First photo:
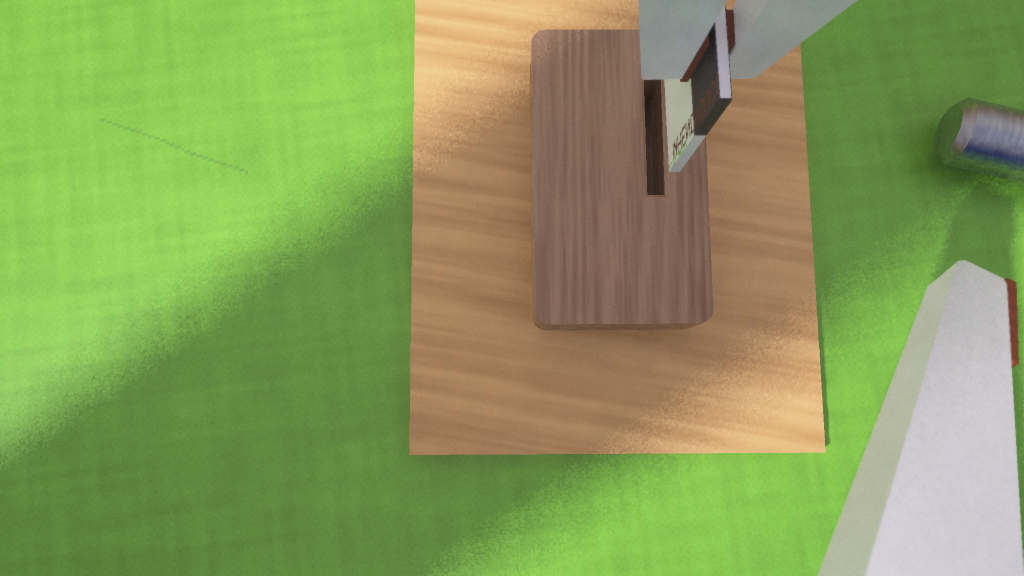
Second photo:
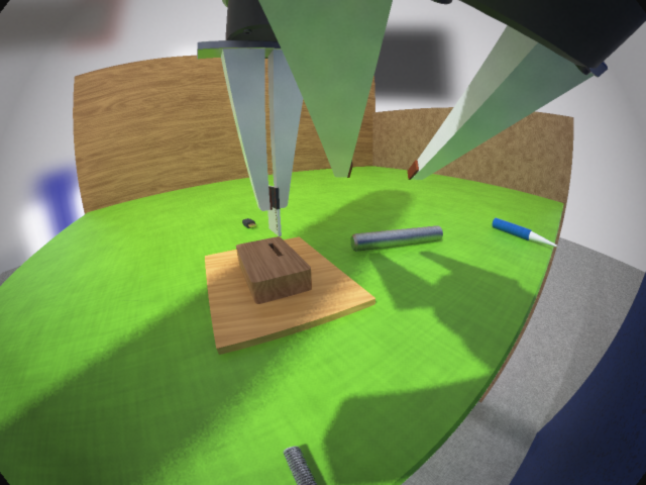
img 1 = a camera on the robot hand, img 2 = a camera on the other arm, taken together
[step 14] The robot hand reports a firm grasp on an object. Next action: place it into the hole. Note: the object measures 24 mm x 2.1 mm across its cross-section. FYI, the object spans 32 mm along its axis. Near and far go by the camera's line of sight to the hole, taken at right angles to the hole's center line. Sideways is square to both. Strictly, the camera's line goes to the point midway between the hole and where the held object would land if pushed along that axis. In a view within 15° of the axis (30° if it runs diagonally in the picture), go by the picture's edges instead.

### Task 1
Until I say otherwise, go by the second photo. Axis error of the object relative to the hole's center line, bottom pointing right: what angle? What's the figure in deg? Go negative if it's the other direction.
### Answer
-1
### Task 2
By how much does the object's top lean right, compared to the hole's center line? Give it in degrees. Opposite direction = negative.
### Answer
1
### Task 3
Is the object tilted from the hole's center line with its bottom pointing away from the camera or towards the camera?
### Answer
Towards
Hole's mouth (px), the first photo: (654, 135)
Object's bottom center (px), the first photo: (671, 114)
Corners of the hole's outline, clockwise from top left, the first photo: (644, 78), (661, 78), (665, 194), (647, 194)
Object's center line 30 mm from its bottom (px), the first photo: (717, 34)
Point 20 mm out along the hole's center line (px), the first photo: (674, 99)
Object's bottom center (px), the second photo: (274, 232)
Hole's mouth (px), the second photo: (275, 248)
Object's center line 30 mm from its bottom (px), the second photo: (272, 189)
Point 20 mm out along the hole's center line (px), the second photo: (272, 222)
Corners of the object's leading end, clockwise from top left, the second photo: (269, 228), (271, 228), (281, 236), (278, 236)
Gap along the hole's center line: 12.5 mm
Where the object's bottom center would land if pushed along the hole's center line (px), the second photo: (276, 248)
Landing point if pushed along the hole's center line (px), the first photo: (659, 135)
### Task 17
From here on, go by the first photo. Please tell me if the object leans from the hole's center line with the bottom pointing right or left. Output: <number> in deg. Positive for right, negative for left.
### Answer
0
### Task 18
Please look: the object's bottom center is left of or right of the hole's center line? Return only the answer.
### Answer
Right
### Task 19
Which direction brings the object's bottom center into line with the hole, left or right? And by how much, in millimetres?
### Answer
Left, 0.8 mm
